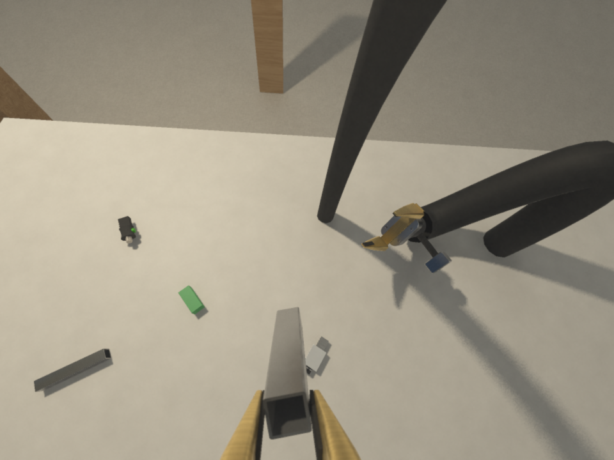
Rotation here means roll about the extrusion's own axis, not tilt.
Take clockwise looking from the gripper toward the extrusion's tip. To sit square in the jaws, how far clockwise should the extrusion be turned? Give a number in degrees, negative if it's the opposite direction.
12
